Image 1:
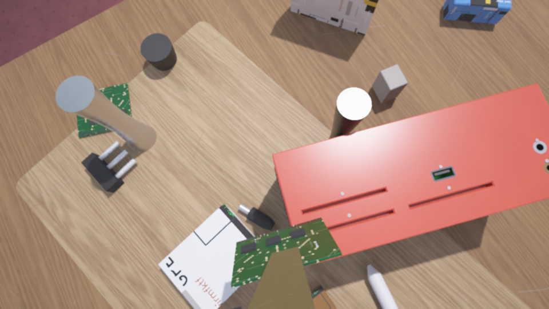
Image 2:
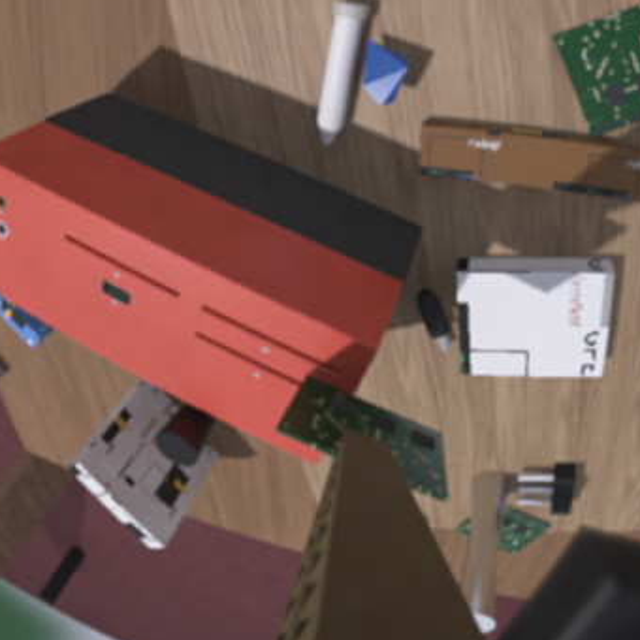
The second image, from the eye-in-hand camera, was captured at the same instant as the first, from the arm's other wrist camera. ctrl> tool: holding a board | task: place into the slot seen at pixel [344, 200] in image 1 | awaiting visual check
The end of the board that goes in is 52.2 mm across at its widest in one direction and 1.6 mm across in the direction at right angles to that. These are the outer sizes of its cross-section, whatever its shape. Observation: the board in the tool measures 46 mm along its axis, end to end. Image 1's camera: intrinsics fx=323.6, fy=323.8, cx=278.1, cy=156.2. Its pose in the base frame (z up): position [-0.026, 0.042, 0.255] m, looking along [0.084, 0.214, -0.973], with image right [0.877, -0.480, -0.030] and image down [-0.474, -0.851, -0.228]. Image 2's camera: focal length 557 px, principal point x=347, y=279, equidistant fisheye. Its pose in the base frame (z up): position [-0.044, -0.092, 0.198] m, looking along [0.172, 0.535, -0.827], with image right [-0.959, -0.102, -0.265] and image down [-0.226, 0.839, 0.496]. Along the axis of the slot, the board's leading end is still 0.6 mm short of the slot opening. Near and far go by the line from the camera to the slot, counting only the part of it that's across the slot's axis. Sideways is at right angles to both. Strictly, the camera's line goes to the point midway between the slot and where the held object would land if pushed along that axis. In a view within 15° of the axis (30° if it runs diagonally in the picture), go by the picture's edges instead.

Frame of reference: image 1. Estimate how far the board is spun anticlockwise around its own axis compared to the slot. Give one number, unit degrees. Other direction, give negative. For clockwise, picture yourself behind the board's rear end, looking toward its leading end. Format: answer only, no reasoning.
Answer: 1.1

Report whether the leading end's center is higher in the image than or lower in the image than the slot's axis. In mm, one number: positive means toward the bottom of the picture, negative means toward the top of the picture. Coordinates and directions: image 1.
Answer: 17

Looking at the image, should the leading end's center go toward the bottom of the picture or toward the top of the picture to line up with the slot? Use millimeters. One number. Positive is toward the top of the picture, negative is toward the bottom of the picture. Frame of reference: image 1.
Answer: 17

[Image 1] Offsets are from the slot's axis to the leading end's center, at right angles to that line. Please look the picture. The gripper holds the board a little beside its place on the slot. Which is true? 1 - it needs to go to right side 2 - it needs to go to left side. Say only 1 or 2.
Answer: 1

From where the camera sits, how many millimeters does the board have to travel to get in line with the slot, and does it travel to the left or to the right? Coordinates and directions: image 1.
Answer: 39 mm, to the right

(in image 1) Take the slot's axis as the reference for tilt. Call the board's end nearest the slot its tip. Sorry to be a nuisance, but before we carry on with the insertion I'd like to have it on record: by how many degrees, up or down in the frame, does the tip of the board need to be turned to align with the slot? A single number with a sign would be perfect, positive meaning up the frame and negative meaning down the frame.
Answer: -22.6°

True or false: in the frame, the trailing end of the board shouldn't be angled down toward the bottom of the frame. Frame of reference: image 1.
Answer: True

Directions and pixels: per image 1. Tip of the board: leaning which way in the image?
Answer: Left

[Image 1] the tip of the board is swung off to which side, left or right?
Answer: left
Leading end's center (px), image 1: x=279, y=230
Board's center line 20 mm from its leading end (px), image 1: x=282, y=245
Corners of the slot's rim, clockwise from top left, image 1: x=302, y=210, x=385, y=187, x=386, y=191, x=303, y=214
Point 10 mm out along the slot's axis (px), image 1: x=347, y=199
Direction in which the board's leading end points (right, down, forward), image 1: [-0.07, -0.16, 0.98]
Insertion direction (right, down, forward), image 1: [0.03, 0.23, 0.97]
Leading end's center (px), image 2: x=373, y=406
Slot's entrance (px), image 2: x=260, y=366
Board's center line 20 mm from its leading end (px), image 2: x=369, y=429
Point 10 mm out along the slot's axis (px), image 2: x=249, y=383
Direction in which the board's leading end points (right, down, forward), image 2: [0.11, -0.15, 0.98]
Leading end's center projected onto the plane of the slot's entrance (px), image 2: x=374, y=404
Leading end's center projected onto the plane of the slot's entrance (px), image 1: x=279, y=230
